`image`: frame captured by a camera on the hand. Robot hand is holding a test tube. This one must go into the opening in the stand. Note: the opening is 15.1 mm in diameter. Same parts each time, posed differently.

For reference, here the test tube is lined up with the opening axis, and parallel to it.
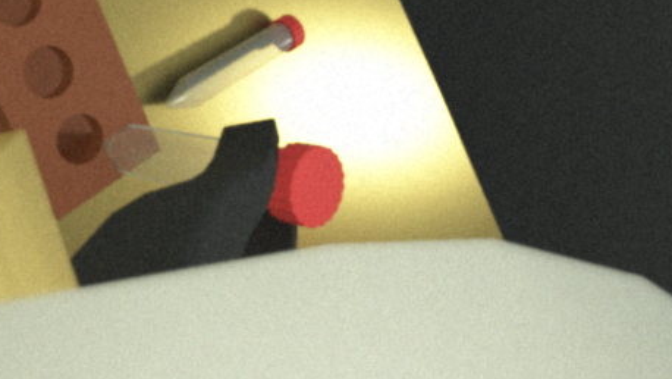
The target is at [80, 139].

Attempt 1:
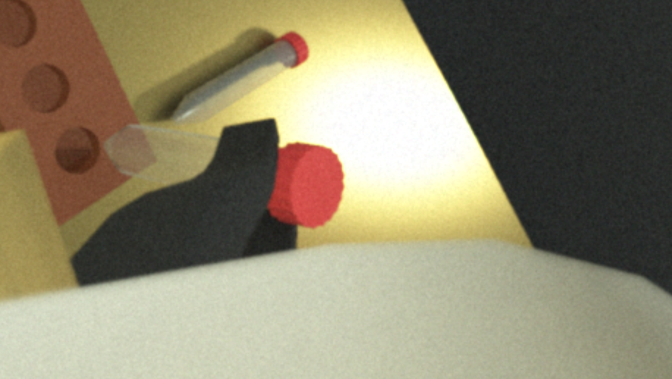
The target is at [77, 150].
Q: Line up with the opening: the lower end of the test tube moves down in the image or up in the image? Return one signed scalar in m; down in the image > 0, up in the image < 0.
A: +0.0029
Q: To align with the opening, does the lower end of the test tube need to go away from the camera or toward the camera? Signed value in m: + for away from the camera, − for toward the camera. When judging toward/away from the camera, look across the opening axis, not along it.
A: +0.0052
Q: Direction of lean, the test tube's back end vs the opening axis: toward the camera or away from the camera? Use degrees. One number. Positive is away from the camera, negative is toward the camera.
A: +5
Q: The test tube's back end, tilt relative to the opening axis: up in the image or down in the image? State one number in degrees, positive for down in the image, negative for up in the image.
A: +2

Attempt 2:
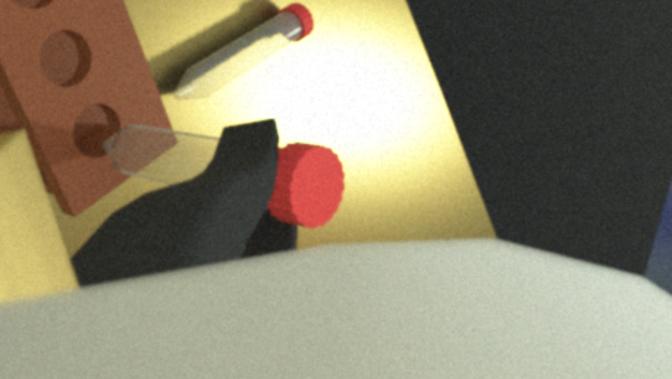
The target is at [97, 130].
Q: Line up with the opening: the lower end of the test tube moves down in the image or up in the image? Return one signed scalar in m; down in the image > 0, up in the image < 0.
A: -0.0032
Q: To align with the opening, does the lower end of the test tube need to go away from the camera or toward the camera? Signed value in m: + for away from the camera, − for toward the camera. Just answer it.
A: -0.0040
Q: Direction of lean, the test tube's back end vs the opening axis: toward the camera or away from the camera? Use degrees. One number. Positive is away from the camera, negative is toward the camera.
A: -3
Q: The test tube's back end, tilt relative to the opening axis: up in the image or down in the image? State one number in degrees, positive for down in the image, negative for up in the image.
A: 0

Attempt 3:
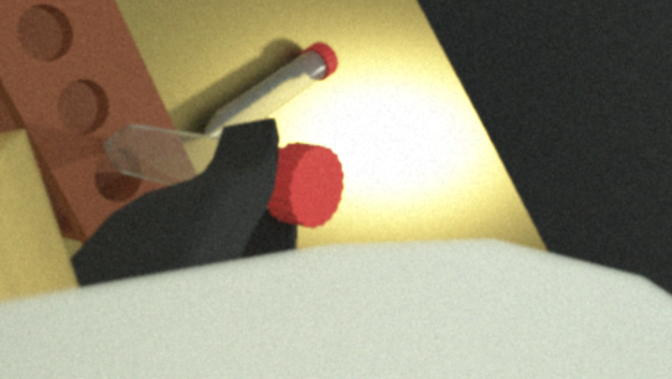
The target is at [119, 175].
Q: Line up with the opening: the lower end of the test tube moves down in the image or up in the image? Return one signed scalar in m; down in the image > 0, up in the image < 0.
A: +0.0083
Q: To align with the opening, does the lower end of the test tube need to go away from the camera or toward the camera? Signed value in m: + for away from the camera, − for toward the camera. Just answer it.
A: +0.0042
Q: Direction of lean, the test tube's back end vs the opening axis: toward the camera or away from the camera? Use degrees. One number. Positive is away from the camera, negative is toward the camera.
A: +3
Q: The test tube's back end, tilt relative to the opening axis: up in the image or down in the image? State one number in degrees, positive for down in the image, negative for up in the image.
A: +5
